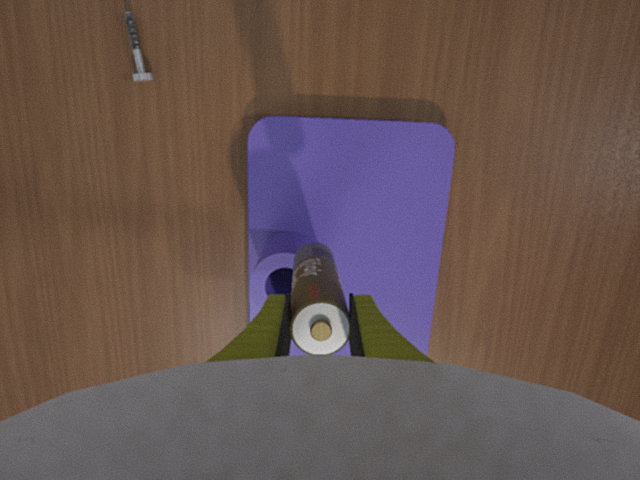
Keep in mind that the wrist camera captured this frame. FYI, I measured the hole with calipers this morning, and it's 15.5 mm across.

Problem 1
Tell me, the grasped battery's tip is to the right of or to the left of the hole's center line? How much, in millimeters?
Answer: 9 mm right
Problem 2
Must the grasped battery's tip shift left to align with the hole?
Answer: yes
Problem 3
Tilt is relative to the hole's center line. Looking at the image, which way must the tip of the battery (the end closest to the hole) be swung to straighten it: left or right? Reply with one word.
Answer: right
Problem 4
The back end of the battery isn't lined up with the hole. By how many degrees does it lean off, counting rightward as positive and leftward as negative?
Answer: +2°
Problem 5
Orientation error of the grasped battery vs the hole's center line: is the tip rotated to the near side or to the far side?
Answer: far side
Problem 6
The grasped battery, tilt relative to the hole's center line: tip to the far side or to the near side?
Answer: far side
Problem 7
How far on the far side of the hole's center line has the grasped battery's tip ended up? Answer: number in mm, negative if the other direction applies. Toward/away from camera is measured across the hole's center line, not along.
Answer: -13
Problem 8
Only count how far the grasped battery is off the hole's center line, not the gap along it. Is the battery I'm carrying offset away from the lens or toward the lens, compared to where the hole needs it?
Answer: It's offset toward the lens.
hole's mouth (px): (285, 287)
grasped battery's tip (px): (314, 261)
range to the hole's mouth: 14.9 cm
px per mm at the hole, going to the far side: 2.5
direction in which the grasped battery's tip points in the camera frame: [-0.05, -0.26, 0.97]
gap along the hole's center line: 4 mm
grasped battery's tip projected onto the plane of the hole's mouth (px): (314, 257)
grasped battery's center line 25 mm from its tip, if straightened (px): (312, 291)
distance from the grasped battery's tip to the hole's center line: 16 mm
